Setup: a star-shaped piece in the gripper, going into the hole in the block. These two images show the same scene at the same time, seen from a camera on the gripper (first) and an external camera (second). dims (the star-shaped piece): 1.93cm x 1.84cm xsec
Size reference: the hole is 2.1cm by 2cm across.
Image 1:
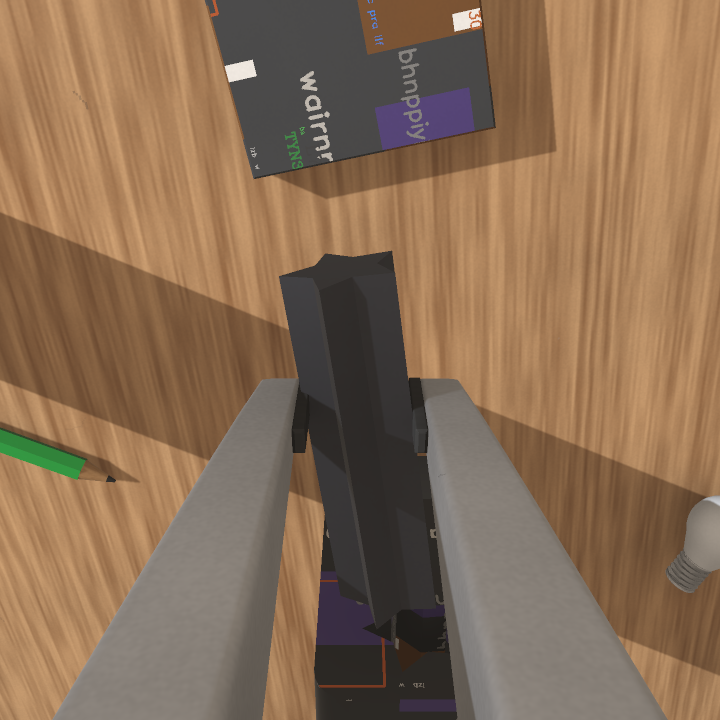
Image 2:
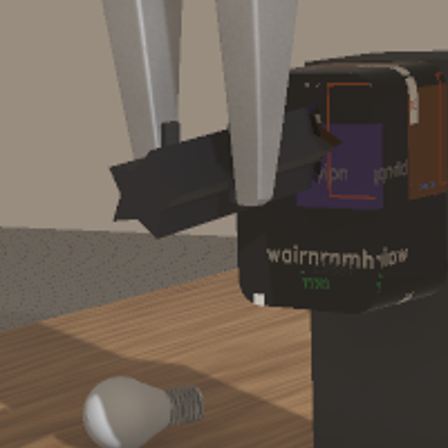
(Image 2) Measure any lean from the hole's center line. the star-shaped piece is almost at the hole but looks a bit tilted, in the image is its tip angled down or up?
its tip is angled up.

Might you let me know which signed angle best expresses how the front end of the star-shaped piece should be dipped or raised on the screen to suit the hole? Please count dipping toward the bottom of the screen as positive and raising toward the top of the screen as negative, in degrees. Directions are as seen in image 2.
+4°

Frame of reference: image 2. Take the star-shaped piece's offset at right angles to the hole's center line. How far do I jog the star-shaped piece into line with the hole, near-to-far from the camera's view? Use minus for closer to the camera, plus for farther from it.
+5.1 mm

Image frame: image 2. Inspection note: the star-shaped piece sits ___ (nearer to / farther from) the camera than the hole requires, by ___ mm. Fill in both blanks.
Nearer to, 5.1 mm

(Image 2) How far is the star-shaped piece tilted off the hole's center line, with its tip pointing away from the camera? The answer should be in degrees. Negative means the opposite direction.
7

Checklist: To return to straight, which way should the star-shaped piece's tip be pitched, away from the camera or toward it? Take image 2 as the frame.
The tip should be pitched 7° toward the camera.

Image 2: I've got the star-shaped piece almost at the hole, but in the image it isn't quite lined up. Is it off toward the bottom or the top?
bottom

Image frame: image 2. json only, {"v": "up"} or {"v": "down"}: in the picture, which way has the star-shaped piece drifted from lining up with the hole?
{"v": "down"}
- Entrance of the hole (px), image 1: [416, 628]
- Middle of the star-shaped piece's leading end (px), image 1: [391, 590]
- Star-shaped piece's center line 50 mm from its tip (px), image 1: [356, 361]
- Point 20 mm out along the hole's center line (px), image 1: [420, 552]
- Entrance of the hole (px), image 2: [305, 141]
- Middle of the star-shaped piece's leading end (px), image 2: [297, 147]
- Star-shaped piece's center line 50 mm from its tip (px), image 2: [183, 182]
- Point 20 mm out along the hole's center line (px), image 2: [253, 150]
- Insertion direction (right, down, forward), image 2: [0.74, -0.23, 0.63]
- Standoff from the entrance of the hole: 9.9 mm
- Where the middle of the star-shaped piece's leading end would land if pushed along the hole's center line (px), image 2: [323, 142]
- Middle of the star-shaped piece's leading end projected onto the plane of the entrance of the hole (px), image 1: [390, 627]
